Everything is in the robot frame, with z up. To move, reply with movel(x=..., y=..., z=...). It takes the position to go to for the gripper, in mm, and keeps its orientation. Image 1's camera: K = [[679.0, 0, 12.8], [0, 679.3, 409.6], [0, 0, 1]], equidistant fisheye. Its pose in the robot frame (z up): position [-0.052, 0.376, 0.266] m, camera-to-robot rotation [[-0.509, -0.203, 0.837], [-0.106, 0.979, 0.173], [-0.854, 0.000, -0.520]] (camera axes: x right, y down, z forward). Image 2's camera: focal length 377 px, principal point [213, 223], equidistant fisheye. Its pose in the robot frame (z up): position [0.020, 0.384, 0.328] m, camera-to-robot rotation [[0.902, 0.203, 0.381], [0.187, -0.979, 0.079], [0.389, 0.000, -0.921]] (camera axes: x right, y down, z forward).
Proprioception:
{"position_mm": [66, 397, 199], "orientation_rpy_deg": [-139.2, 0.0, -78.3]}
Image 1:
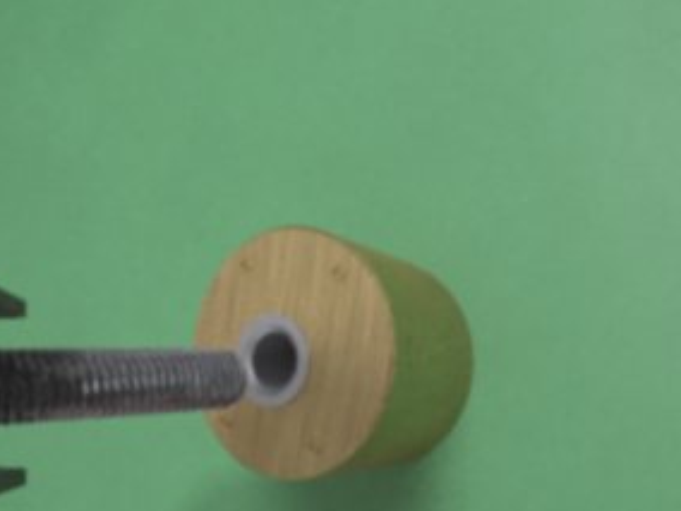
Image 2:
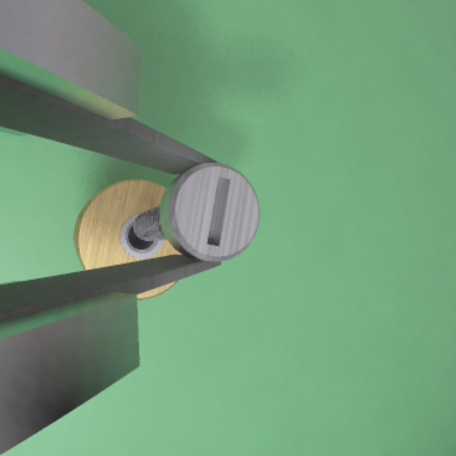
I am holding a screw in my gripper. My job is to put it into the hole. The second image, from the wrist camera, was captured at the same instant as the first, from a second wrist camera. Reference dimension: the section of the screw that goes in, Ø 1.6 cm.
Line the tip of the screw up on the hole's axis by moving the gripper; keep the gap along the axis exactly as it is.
movel(x=69, y=391, z=199)
